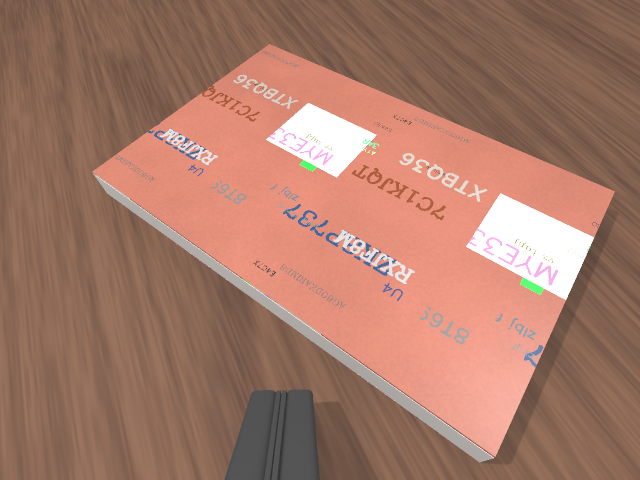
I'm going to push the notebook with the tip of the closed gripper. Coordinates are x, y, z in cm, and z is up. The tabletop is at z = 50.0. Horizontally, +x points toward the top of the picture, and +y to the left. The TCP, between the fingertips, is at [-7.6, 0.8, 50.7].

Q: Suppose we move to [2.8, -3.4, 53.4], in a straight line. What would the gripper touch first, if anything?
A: The notebook

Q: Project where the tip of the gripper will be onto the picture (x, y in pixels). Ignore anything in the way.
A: [427, 34]

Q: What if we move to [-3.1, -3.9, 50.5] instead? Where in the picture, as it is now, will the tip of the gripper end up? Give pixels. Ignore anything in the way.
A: [453, 246]

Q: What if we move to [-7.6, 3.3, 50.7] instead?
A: [173, 410]
